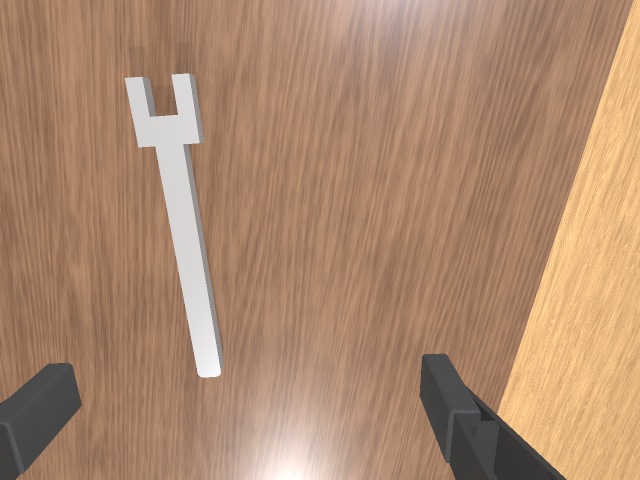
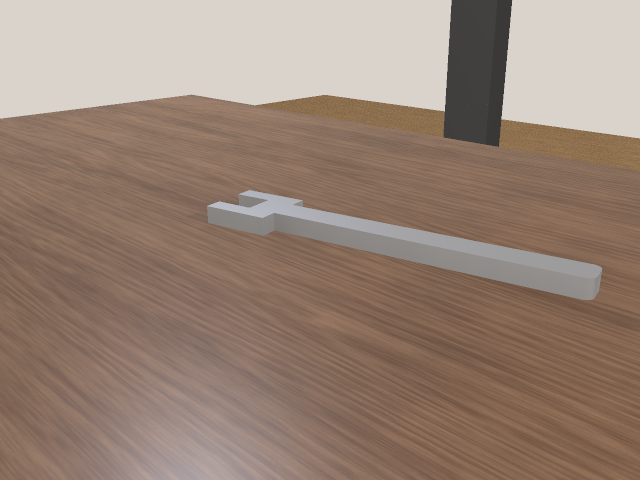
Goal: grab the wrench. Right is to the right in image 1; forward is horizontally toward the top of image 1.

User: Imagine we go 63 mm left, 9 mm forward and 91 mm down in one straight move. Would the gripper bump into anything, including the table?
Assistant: No.
